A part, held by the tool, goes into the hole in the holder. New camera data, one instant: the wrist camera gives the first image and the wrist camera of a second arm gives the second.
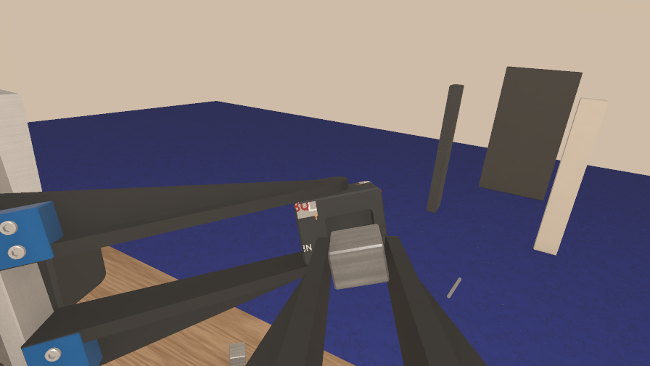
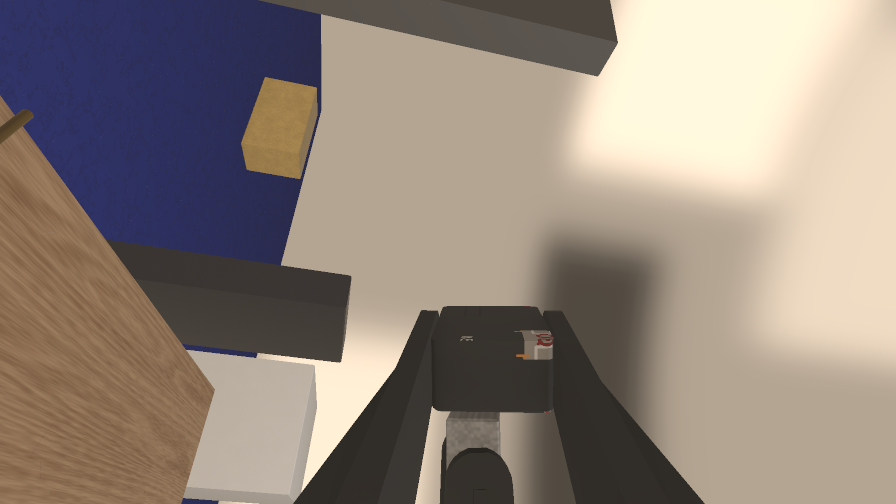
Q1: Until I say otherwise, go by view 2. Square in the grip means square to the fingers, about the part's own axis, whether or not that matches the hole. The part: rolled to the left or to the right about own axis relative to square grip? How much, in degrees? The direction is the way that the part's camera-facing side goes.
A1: left, 9°
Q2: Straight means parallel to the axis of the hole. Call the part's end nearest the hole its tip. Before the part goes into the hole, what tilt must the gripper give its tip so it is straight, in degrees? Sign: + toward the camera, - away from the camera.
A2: +12°
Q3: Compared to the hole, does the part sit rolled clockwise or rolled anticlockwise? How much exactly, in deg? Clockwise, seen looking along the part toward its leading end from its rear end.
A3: anticlockwise, 2°
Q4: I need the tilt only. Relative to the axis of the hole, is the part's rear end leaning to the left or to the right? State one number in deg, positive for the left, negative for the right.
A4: -1
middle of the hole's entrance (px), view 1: (351, 230)
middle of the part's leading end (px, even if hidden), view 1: (357, 243)
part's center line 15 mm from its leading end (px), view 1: (358, 259)
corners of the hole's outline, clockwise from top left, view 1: (324, 217), (372, 208), (377, 242), (330, 252)
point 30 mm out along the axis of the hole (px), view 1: (370, 259)
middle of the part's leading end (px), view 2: (474, 410)
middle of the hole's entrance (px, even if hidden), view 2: (483, 379)
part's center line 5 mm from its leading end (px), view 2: (474, 430)
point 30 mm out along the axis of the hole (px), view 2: (484, 490)
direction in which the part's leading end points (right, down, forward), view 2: [-0.01, -0.99, 0.10]
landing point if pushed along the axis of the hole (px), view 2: (474, 379)
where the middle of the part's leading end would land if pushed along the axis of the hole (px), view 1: (352, 236)
